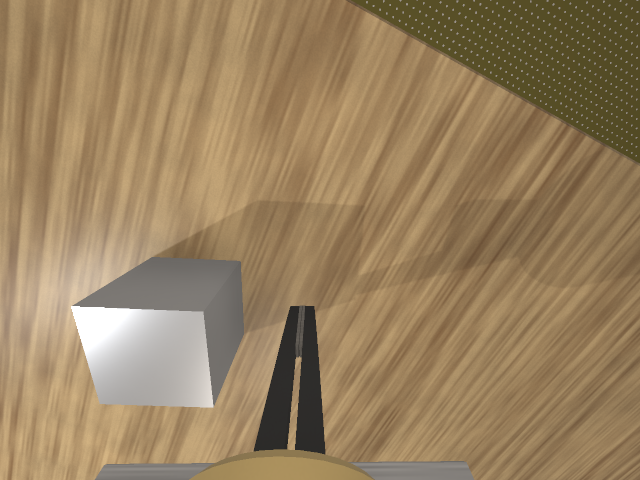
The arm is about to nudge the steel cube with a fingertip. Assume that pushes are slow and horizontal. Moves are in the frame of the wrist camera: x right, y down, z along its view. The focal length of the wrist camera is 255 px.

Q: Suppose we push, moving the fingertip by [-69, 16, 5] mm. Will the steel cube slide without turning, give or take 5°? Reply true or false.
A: false

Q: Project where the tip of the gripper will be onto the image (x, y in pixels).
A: [198, 332]

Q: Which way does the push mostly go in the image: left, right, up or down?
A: left

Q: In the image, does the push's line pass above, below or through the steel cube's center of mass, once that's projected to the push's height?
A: Below it
